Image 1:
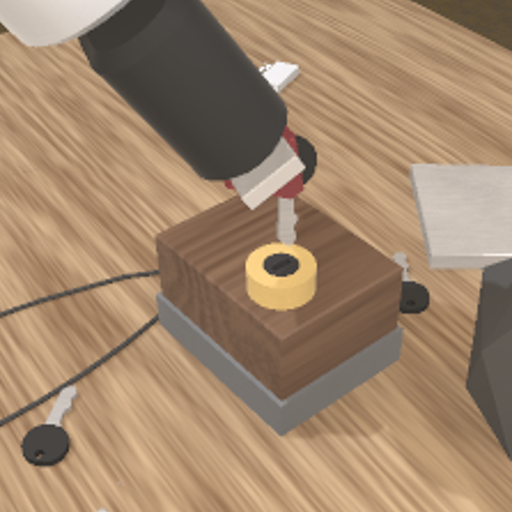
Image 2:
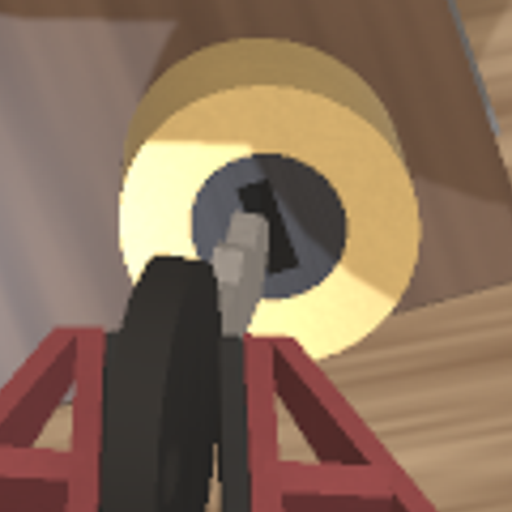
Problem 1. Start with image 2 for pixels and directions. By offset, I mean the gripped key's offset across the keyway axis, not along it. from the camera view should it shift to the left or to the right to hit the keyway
to the right
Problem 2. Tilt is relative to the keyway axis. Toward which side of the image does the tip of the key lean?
Right
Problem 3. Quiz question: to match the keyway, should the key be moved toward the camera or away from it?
Away from it
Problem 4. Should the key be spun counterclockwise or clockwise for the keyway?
Counterclockwise
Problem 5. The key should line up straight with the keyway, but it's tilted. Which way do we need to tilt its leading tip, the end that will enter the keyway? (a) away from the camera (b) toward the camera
b
